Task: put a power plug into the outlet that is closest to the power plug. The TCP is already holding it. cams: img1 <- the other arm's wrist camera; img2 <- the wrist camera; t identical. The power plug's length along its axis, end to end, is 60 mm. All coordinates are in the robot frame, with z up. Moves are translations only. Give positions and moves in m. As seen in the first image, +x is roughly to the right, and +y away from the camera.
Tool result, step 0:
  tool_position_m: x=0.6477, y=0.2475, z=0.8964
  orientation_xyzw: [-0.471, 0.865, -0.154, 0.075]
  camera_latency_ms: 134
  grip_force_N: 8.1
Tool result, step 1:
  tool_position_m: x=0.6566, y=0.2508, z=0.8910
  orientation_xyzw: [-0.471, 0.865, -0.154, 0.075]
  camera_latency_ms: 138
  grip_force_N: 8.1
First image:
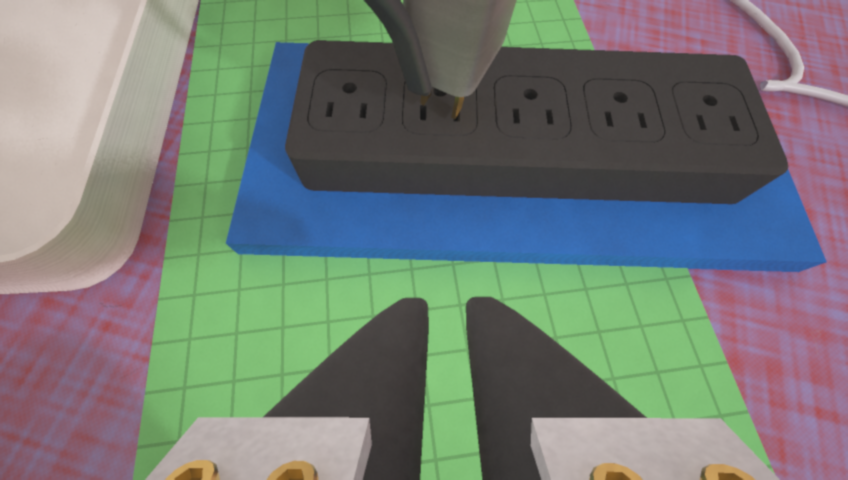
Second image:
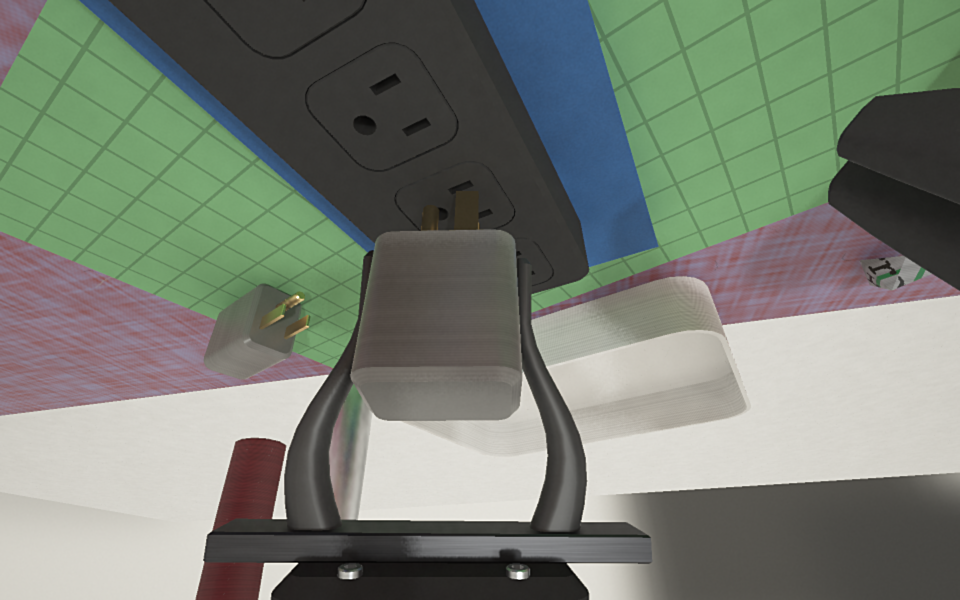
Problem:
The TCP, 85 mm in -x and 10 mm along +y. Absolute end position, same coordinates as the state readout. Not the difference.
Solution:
x=0.5716, y=0.2608, z=0.8910

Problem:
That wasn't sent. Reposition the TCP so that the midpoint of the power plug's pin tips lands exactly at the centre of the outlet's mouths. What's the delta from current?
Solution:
x=-0.0024, y=-0.0002, z=-0.0026
